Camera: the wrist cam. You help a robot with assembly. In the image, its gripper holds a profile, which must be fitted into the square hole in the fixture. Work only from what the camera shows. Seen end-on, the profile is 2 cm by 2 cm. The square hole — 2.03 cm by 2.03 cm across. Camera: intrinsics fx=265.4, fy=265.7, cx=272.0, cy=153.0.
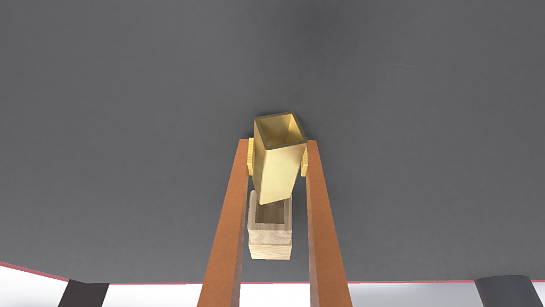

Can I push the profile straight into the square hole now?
Not yet. Swing the profile's tail end 5 degrees left, pivoting on its leading end. Turn it 18 degrees clockwise, as seen from its tail end. Move the profile 0.8 mm left and 3.2 mm to the near side. Then guide it straight in.

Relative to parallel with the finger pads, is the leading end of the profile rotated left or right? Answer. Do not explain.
Left

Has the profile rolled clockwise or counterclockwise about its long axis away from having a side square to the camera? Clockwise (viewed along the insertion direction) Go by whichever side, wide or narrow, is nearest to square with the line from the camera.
Counterclockwise

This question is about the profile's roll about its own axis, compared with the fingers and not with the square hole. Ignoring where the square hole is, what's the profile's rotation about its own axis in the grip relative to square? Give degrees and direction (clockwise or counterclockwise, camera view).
18° counterclockwise

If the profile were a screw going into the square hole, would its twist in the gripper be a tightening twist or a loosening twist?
It would be a loosening twist of 18 degrees.

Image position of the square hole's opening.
[270, 209]

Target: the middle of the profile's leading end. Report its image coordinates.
[271, 186]

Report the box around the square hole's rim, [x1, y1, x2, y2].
[254, 195, 285, 223]

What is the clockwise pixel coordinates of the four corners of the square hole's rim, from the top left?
[256, 195], [285, 196], [285, 223], [254, 223]

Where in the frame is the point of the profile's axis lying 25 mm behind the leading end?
[274, 164]

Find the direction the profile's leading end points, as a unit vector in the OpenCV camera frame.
[-0.09, 0.59, 0.81]

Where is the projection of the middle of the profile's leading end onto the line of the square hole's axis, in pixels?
[269, 191]

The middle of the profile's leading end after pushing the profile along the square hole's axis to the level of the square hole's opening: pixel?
[271, 205]

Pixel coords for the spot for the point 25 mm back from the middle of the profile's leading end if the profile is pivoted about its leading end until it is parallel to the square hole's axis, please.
[270, 164]
